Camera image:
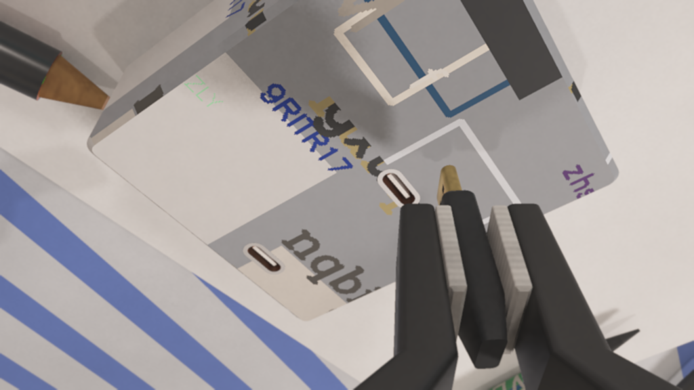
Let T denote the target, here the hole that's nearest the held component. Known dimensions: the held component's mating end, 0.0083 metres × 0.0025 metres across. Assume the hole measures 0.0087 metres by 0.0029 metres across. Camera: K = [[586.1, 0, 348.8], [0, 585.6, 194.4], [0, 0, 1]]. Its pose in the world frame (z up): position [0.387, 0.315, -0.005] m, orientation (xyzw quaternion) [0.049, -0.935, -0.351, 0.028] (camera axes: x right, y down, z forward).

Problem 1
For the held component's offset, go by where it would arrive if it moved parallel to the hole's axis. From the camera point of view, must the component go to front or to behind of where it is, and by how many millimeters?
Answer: To behind, 6.2 mm
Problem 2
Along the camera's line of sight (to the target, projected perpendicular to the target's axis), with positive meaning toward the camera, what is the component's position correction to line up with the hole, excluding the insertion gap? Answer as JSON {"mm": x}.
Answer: {"mm": -6.2}
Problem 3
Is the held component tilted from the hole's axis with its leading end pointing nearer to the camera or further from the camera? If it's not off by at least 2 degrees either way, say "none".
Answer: Nearer
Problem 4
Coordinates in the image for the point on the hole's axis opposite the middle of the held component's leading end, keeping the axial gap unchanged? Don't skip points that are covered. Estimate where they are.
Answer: (402, 217)
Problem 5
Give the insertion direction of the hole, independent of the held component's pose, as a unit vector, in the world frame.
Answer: [0.00, 0.00, -1.00]
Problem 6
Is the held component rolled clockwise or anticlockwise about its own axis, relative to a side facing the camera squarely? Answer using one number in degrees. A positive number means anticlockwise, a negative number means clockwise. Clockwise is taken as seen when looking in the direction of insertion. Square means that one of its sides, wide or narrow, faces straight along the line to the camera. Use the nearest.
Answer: -17
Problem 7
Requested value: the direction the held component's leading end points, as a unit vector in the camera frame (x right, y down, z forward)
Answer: [-0.06, -0.71, 0.70]
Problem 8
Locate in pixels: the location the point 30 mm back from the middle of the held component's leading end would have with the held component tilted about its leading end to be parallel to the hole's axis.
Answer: (480, 337)
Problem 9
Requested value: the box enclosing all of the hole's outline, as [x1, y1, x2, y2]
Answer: [382, 172, 415, 204]
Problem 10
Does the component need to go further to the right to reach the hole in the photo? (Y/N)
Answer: N
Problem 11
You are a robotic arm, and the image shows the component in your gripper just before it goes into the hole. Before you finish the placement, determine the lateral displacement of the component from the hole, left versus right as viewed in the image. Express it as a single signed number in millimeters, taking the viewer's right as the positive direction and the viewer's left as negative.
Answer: +8.1 mm
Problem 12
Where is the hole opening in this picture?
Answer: (399, 189)
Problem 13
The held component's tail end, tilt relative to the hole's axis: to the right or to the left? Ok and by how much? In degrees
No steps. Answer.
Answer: Right, 2 degrees
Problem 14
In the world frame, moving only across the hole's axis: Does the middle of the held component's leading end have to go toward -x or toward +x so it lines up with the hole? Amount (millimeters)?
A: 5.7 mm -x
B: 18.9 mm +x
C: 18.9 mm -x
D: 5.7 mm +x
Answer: D
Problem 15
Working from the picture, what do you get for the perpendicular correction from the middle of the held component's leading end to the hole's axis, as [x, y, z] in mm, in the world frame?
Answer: [5.7, 8.4, 0.0]
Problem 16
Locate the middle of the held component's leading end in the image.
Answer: (445, 182)
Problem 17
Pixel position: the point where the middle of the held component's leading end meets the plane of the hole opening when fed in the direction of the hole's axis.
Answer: (439, 154)
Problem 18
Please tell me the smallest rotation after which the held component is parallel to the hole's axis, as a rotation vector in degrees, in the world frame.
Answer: [4, 3, 0]
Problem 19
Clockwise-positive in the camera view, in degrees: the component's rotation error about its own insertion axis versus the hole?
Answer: 35°
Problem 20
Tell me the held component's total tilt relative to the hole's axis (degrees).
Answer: 5 degrees
